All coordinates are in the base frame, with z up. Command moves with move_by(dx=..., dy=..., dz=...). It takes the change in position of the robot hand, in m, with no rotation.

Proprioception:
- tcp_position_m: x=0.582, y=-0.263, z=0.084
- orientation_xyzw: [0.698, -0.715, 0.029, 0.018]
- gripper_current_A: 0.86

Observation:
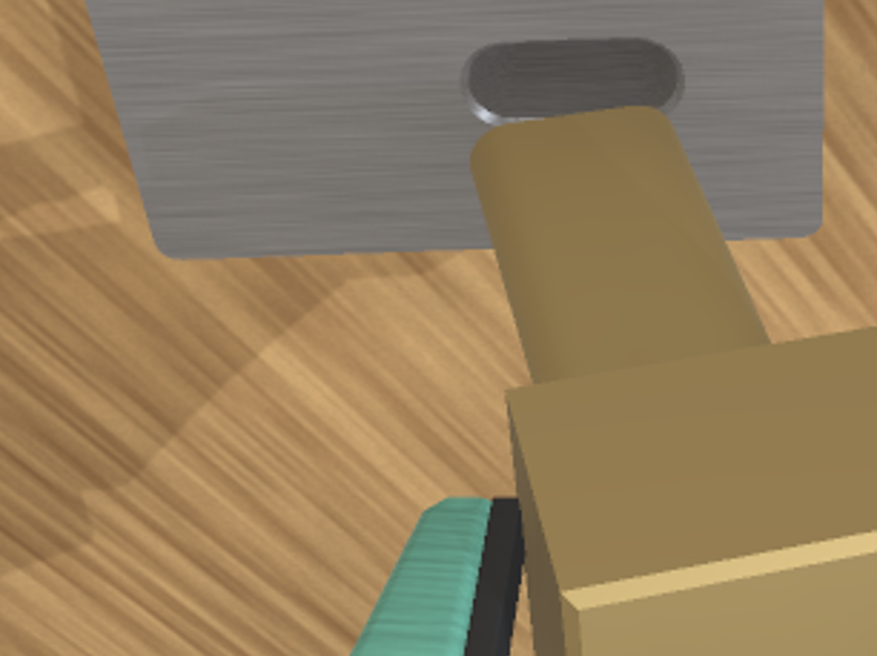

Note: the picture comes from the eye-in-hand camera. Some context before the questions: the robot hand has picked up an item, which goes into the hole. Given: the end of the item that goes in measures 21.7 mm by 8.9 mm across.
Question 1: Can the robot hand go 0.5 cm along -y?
move_by(dx=0.000, dy=-0.005, dz=0.000)

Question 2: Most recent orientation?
[0.698, -0.715, 0.029, 0.018]

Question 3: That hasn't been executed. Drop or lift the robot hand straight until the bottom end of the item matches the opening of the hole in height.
move_by(dx=0.000, dy=0.000, dz=-0.006)
